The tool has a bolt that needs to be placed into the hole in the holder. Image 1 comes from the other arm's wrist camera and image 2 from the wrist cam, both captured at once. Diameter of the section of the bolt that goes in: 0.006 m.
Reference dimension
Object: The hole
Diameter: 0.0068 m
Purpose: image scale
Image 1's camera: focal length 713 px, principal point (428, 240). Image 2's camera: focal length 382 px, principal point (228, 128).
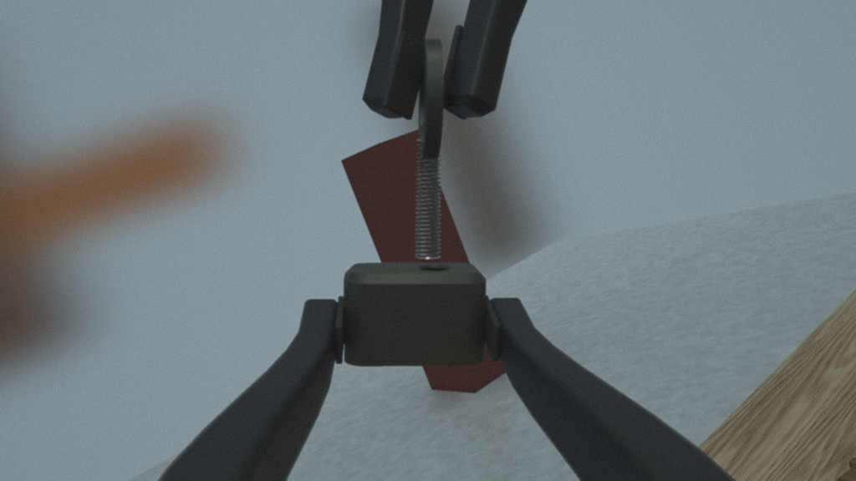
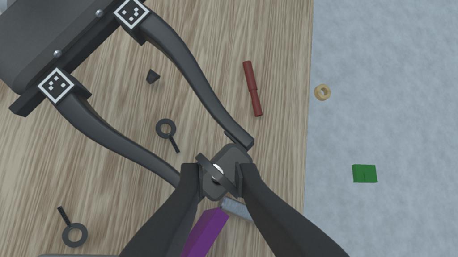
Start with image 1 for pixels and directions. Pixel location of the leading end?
(427, 257)

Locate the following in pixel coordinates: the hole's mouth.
(434, 267)

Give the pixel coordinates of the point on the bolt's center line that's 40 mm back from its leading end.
(430, 80)

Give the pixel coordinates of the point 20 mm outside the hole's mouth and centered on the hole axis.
(435, 184)

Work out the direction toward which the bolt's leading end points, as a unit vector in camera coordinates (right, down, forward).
[-0.01, 0.99, 0.14]

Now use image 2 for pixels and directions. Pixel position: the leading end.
(214, 169)

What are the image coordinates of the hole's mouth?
(218, 179)

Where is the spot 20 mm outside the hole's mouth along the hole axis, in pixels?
(221, 182)

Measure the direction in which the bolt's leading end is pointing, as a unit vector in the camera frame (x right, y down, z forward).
[-0.09, 0.04, 1.00]

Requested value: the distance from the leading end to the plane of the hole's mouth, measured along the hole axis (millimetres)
3.4 mm

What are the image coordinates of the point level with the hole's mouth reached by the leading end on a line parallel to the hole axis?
(214, 169)

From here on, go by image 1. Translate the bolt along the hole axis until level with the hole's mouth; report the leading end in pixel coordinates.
(427, 272)

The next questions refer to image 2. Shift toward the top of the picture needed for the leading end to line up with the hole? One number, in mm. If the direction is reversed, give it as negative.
-5.4

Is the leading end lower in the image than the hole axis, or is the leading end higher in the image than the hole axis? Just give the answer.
Higher

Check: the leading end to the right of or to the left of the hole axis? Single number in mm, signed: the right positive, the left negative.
-2.6

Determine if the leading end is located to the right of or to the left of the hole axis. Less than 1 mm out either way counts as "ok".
Left

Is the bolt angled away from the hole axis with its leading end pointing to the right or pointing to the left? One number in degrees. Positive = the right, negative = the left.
0
